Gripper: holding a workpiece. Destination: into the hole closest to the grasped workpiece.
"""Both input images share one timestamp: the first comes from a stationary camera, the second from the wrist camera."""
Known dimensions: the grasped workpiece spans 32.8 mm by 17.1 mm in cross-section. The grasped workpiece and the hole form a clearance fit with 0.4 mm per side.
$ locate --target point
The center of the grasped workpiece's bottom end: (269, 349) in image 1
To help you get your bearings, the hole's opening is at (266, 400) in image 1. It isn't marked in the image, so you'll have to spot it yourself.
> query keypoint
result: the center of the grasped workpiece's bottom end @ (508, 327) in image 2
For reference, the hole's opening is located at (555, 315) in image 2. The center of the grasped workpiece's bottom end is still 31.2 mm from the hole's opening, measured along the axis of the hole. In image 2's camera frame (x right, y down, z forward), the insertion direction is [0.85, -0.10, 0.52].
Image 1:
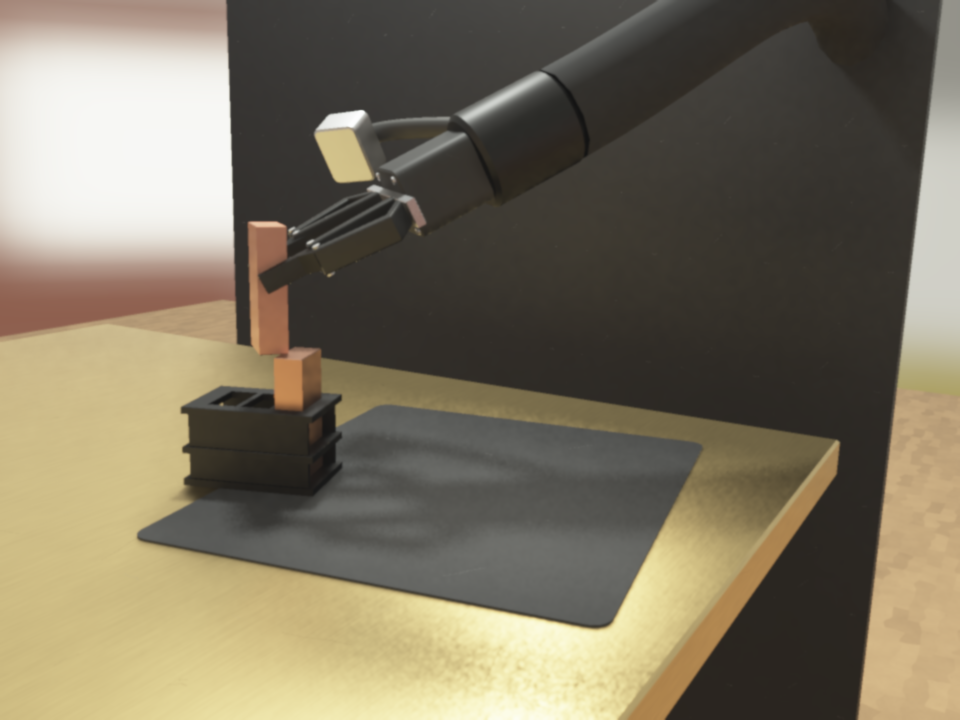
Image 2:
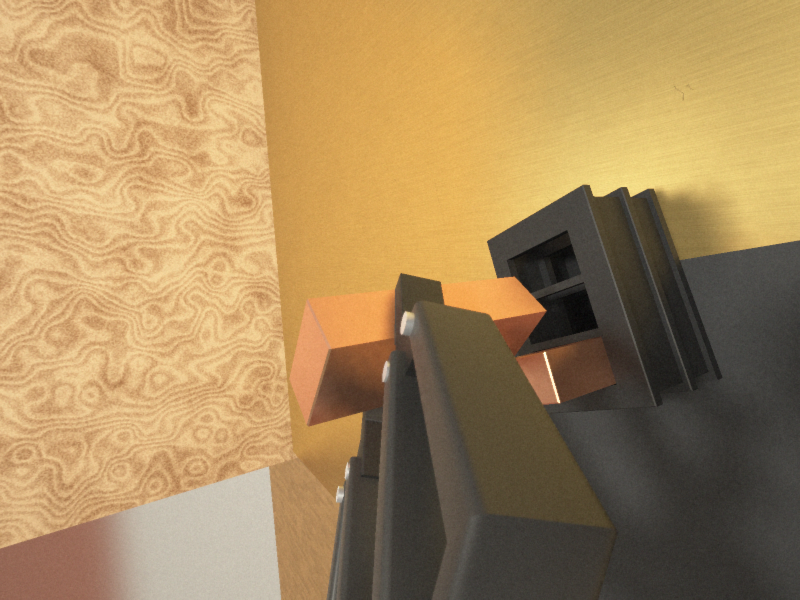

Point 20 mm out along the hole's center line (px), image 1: (265, 368)
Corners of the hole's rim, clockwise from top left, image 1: (240, 406), (263, 393), (290, 395), (269, 408)
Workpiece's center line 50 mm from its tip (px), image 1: (267, 266)
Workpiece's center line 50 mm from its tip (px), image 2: (388, 350)
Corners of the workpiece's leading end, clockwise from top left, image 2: (515, 278), (545, 310), (502, 372), (478, 340)
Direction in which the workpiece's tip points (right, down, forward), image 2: [0.85, -0.10, 0.52]
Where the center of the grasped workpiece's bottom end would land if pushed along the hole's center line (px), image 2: (565, 316)
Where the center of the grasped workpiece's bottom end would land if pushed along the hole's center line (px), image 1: (270, 399)
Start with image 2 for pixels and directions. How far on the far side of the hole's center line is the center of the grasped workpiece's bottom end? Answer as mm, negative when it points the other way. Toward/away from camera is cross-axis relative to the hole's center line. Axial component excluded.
-4.4
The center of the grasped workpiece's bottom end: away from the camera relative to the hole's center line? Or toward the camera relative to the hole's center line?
Toward
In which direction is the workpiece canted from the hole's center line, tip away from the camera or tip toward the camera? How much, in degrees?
0°
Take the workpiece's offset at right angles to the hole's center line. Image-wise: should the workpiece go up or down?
Up
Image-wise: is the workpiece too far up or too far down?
Too far down
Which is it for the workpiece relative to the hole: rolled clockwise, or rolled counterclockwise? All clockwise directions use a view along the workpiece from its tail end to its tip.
Counterclockwise
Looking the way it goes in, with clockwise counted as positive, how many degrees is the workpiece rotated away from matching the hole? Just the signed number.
-31
